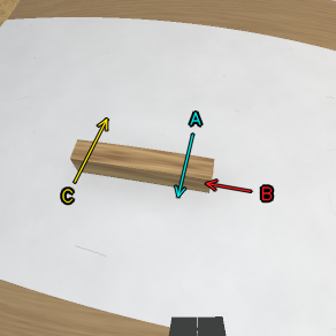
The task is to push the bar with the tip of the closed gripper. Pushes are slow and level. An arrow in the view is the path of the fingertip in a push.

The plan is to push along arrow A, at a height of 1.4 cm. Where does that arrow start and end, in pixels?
From [192, 134] to [178, 196]

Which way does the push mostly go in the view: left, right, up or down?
down

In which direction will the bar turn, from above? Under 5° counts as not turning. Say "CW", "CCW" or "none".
CW
